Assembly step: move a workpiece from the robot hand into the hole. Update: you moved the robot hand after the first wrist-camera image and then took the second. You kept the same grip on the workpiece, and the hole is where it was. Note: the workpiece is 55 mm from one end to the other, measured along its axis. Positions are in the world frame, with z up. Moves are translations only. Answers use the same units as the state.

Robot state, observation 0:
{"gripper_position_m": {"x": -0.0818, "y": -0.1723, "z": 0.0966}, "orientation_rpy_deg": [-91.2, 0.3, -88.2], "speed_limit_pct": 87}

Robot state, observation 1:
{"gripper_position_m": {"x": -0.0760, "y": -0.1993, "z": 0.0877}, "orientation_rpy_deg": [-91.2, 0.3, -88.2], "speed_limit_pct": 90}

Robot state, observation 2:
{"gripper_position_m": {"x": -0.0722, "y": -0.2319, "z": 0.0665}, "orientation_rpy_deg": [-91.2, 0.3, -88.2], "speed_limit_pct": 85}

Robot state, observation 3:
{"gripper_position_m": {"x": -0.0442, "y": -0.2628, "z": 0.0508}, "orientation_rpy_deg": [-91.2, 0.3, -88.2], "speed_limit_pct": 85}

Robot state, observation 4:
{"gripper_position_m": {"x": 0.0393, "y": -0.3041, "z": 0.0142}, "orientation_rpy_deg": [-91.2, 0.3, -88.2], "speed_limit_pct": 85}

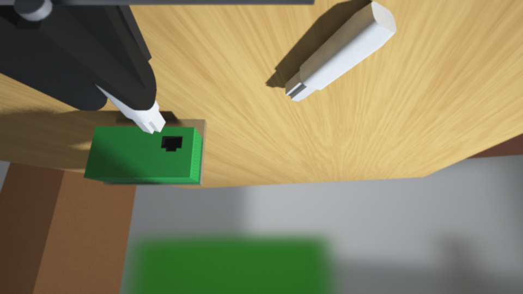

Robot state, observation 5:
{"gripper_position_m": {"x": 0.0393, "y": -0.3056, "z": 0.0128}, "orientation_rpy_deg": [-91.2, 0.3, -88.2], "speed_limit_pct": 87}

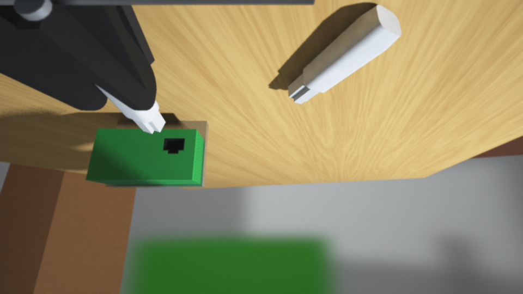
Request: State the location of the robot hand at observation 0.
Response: {"x": -0.0818, "y": -0.1723, "z": 0.0966}
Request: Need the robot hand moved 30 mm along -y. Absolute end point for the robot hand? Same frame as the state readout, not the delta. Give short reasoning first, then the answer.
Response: Now at {"x": 0.0393, "y": -0.3056, "z": 0.0128}
Move by {"x": 0.0000, "y": -0.0300, "z": 0.0000}
x: 0.0393 + 0.0000 = 0.0393
y: -0.3056 - 0.0300 = -0.3356
z: 0.0128 + 0.0000 = 0.0128
Final answer: {"x": 0.0393, "y": -0.3356, "z": 0.0128}
